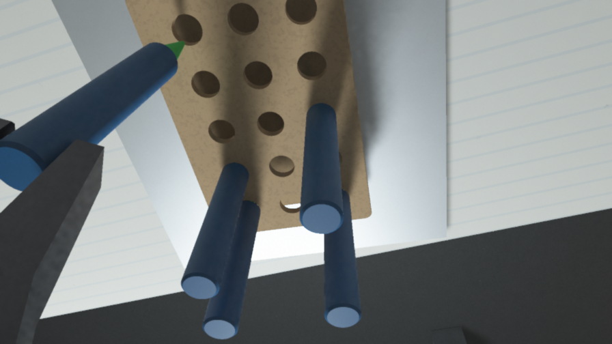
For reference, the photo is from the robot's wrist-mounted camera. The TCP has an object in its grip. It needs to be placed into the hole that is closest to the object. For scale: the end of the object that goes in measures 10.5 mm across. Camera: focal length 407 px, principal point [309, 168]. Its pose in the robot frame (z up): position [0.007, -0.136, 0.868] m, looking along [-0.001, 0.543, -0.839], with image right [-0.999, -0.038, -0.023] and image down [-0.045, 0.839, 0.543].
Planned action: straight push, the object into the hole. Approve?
No. Tilt the object's tail end 5.6° to the right, pivoting on its tip. Shift the object 0.15 cm to the right and 0.44 cm toward the top of the picture. Then slide it straight in.
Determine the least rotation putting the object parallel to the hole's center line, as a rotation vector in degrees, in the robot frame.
[1, -6, 0]
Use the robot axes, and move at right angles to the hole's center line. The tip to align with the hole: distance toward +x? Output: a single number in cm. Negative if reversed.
-0.13
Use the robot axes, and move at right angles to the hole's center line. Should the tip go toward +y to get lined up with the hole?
No
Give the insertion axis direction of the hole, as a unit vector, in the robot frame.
[0.00, 0.00, -1.00]
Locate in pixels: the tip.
[182, 43]
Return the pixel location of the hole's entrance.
[187, 30]
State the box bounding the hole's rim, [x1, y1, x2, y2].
[171, 14, 202, 45]
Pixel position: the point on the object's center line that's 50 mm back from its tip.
[123, 89]
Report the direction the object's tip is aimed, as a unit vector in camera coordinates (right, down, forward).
[0.12, -0.55, 0.83]
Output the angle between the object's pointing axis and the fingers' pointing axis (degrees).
7.0°
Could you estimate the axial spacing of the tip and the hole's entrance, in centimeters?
0.40 cm
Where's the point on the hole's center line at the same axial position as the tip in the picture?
[184, 32]
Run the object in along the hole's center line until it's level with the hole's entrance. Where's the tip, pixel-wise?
[185, 40]
